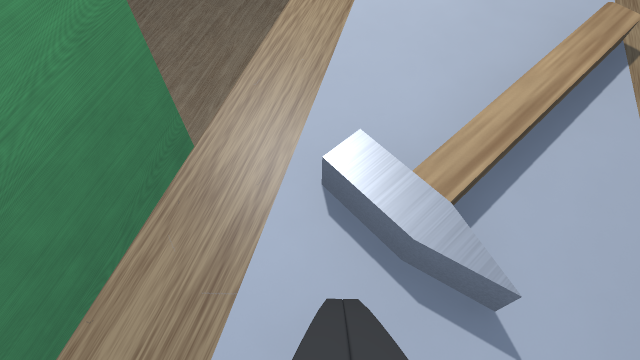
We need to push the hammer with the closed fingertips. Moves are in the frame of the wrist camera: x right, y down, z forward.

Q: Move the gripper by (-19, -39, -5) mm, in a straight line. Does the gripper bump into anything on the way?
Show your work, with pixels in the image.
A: Path of the gripper's tip: (342, 304) to (299, 217)
Height above the table: 13 mm to 38 mm
Nothing is in the way.
Answer: No

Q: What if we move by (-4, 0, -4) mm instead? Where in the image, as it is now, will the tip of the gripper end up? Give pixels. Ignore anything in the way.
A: (333, 307)
